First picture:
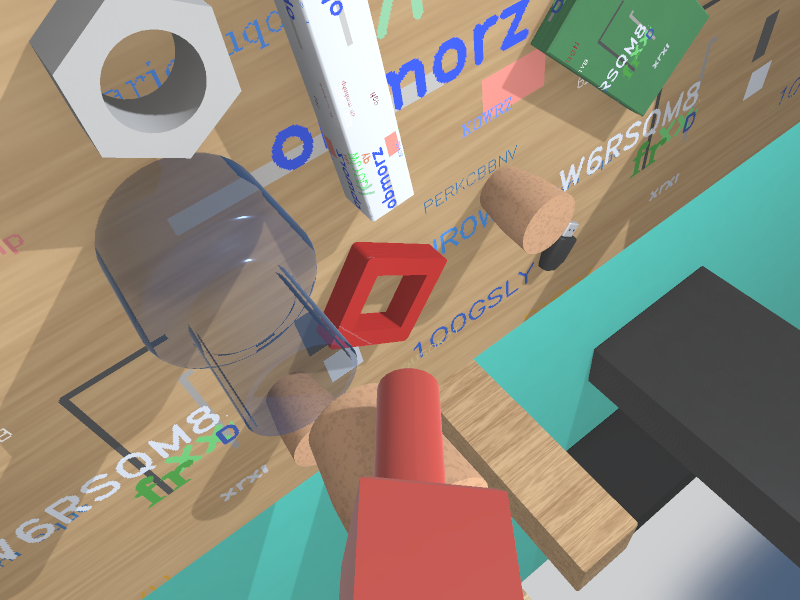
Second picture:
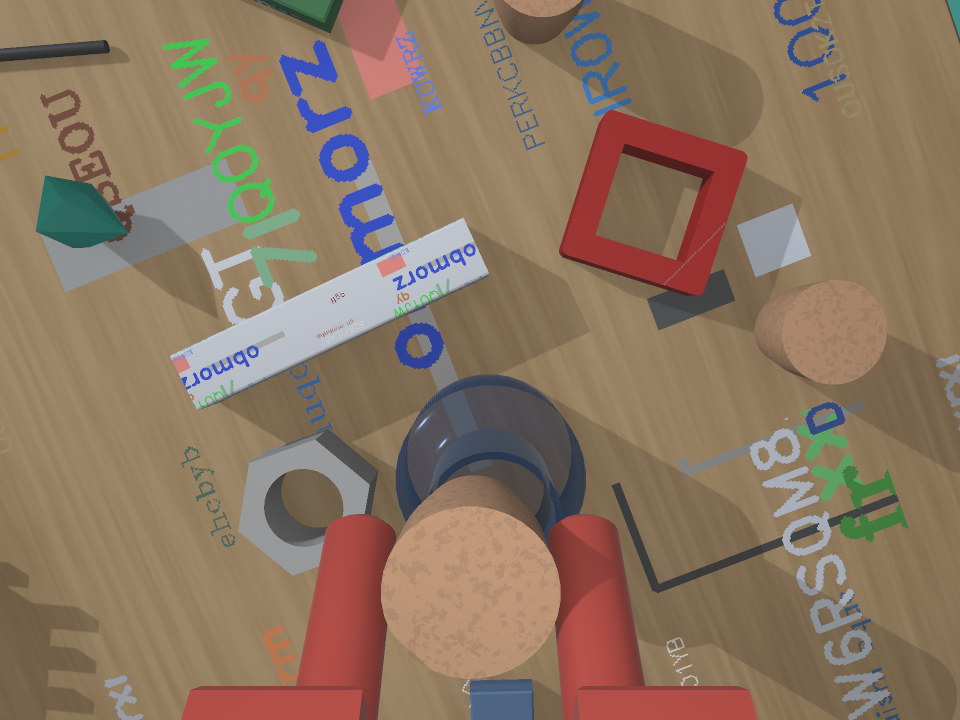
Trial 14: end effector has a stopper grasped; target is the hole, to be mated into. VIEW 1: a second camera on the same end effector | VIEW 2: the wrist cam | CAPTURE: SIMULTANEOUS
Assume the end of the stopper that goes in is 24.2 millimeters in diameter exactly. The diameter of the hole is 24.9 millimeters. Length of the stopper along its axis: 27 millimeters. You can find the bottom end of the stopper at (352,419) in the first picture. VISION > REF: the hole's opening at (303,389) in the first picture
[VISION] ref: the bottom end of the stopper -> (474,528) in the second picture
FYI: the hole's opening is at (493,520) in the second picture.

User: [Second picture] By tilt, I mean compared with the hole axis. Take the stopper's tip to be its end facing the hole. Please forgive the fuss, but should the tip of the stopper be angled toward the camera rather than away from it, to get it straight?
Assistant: No
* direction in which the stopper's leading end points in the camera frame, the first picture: [-0.55, -0.60, 0.58]
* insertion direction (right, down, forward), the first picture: [-0.58, -0.59, 0.56]
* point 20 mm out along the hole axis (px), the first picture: (353,456)
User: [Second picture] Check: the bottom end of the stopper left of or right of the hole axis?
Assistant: left
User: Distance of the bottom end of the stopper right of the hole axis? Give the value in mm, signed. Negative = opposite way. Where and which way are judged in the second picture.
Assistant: -3.7
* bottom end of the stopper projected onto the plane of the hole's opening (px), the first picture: (316,372)
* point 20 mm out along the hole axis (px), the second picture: (495,554)
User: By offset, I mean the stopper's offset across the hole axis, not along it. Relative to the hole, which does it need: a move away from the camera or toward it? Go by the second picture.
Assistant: away
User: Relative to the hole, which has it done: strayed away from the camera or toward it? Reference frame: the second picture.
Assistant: toward
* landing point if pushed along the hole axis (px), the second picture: (474,506)
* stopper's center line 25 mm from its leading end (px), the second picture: (470,587)
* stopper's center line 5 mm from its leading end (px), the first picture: (365,437)
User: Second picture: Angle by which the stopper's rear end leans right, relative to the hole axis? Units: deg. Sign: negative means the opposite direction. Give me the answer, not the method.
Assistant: -1
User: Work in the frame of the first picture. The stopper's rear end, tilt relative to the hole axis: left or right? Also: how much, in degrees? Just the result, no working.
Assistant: left, 2°
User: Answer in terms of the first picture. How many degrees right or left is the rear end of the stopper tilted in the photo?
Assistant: 2° left.
